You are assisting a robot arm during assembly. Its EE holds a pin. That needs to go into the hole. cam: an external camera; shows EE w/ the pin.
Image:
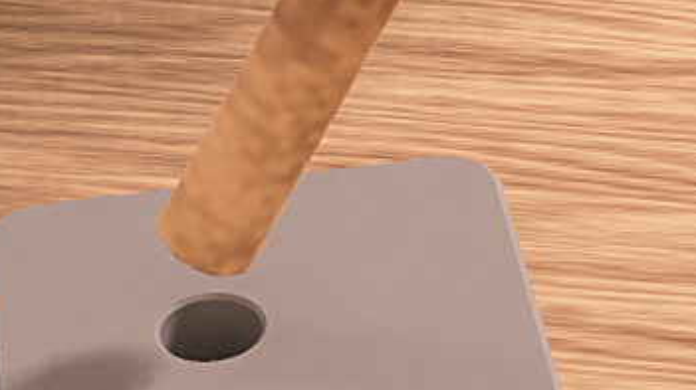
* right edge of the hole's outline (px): x=261, y=321
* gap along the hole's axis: 12.6 mm
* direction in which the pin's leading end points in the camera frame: [-0.51, 0.77, 0.40]
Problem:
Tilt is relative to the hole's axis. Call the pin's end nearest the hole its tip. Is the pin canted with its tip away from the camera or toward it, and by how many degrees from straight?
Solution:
Tip toward the camera, 3°
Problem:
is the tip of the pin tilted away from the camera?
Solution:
no
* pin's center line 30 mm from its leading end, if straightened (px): x=179, y=52
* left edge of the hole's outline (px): x=158, y=332
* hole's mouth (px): x=210, y=327
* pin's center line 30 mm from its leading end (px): x=305, y=61
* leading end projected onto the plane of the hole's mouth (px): x=209, y=327
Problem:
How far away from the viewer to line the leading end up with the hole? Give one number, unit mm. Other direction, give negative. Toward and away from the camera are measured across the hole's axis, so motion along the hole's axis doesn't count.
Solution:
0.1
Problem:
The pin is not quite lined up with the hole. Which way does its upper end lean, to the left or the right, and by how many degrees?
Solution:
To the right, 30°
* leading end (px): x=201, y=249
